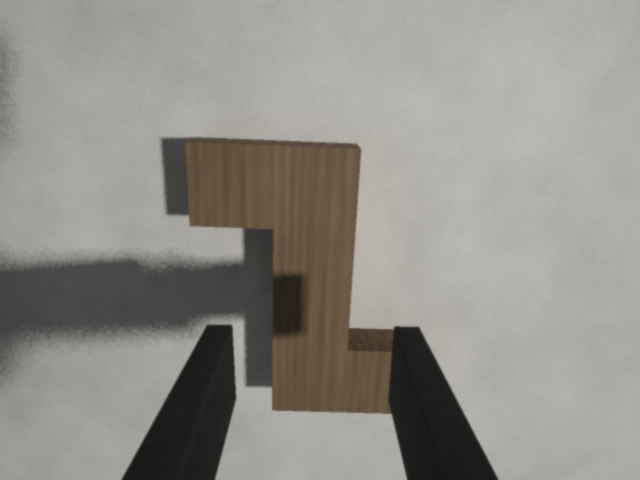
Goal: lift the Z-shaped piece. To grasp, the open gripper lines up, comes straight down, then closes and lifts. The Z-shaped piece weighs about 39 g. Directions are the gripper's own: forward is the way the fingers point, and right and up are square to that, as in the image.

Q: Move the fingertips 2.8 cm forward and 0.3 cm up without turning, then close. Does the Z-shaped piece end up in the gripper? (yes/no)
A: no

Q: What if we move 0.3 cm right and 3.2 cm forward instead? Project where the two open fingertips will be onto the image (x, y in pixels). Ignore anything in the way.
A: [262, 305] and [385, 307]

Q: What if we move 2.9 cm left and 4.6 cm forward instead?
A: [175, 287] and [289, 288]
